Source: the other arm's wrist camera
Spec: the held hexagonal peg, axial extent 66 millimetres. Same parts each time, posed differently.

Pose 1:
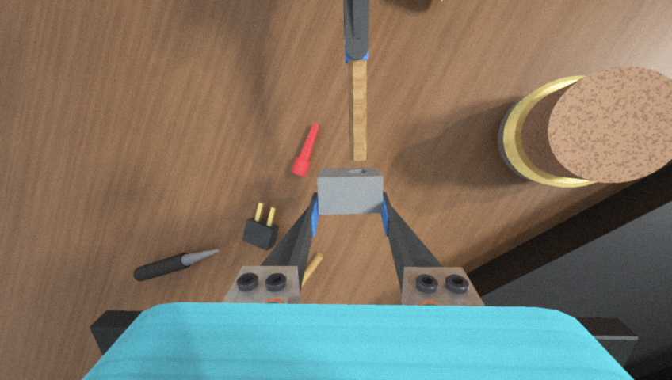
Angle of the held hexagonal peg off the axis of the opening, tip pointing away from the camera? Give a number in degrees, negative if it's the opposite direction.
0

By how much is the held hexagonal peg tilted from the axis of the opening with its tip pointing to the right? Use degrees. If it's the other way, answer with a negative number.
0

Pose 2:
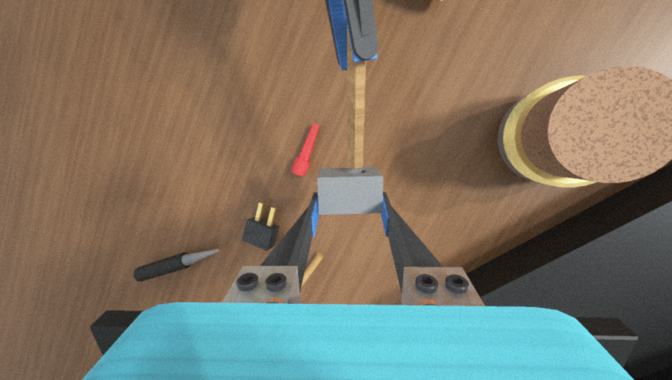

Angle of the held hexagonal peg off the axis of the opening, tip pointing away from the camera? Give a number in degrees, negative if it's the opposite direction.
15

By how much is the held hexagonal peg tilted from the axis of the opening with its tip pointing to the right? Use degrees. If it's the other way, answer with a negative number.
-1

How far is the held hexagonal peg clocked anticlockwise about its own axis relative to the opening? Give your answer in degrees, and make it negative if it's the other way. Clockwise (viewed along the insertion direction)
21

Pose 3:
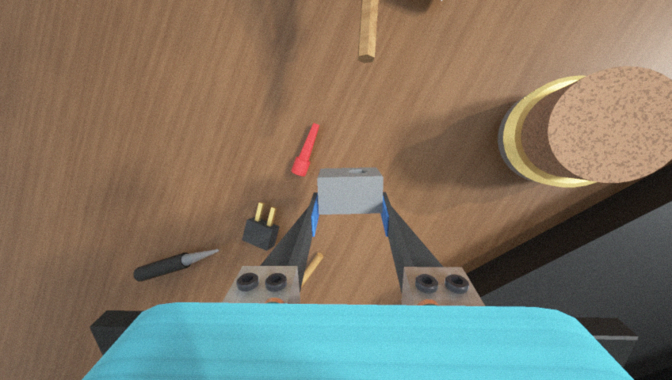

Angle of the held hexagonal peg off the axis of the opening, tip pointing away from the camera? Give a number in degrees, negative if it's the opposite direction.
-17

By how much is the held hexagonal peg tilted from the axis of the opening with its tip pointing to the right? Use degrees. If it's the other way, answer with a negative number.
-4

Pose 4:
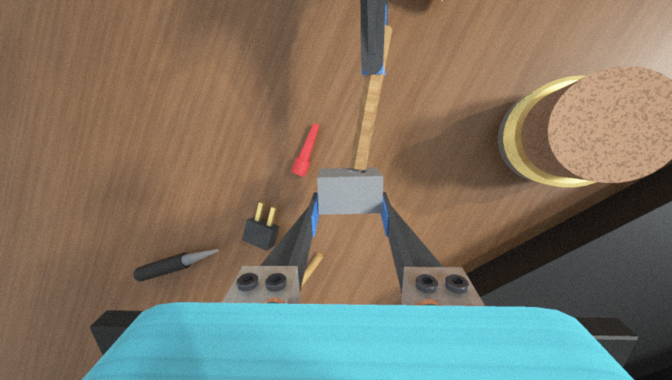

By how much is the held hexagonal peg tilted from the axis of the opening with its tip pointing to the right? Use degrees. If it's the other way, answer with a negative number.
-10

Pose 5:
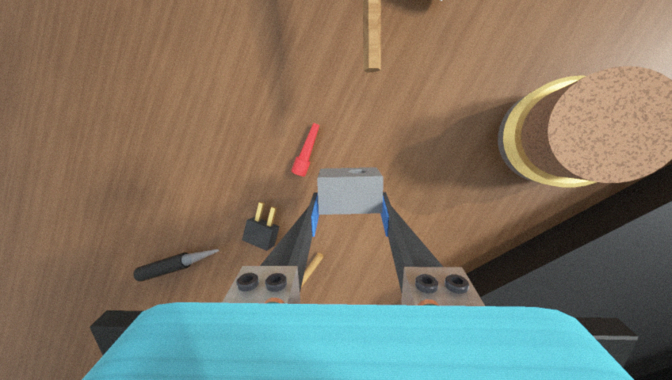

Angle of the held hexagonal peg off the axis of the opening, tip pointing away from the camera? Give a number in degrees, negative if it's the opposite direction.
-7

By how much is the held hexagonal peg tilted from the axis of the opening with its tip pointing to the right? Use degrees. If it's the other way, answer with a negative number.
1

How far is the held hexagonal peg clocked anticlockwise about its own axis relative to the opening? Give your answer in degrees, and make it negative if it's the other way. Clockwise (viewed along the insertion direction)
3

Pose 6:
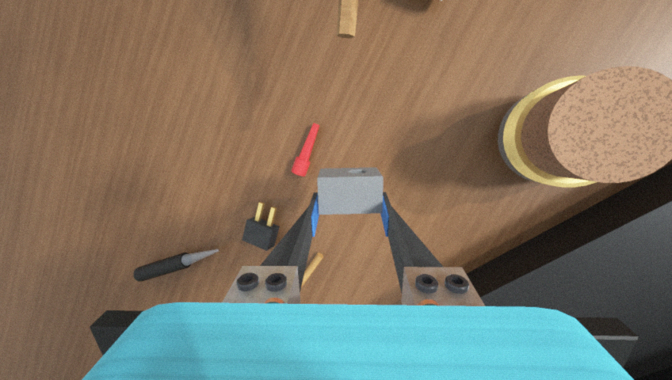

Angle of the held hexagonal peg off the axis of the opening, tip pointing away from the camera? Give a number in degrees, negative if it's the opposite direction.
0

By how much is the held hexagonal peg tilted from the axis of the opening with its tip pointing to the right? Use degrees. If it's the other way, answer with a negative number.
-6

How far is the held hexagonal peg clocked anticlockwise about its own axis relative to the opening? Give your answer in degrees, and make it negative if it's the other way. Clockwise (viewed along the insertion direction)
-12
